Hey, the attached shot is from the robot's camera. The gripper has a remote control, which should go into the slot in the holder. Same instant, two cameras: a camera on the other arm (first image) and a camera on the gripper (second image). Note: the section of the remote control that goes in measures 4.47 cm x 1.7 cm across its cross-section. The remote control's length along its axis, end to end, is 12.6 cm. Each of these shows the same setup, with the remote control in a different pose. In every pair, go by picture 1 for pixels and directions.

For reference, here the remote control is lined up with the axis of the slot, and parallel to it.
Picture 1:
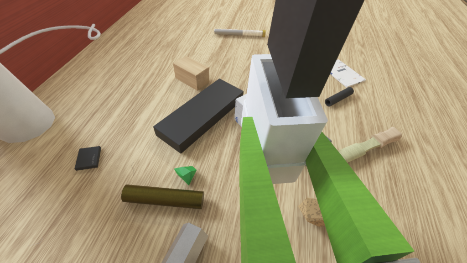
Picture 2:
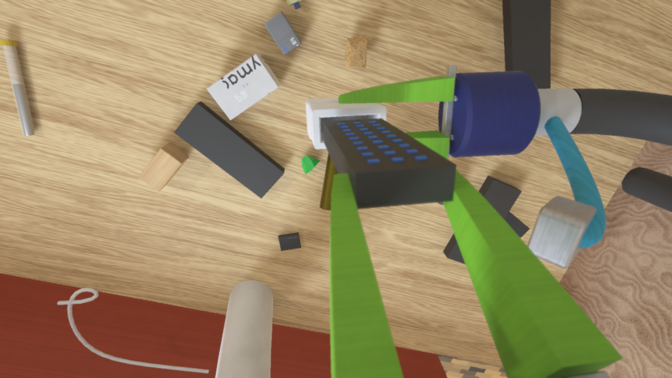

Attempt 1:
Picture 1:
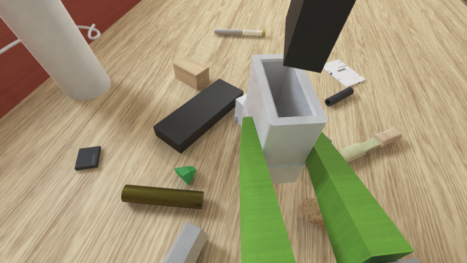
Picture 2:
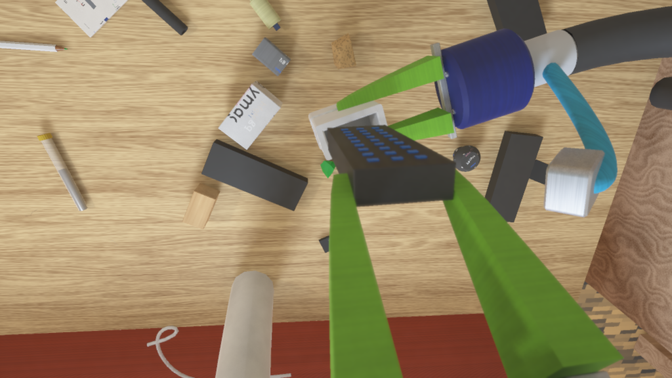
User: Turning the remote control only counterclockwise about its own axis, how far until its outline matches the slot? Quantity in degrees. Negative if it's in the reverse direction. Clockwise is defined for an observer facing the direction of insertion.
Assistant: 16
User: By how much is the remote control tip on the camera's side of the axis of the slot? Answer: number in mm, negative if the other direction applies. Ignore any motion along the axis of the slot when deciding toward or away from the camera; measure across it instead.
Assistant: -2.8
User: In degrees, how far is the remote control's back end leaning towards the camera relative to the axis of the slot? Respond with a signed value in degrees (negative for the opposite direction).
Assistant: -2
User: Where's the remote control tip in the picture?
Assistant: [301, 43]
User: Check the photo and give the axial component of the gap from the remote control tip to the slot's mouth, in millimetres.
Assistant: 25.4 mm
